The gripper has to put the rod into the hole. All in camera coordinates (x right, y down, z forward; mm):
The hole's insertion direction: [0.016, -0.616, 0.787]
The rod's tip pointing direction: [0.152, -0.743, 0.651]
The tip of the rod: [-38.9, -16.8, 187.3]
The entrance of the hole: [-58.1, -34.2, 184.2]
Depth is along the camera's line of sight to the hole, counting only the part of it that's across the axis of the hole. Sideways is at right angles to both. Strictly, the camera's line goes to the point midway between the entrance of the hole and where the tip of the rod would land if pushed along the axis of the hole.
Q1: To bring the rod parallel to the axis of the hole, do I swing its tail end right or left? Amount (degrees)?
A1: 2 deg right
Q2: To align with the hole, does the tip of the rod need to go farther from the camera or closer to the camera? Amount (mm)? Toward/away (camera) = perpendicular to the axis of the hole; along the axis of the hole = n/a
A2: 4.4 mm closer
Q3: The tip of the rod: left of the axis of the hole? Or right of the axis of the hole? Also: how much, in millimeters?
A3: 24.5 mm right
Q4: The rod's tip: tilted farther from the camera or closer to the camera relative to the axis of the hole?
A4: closer
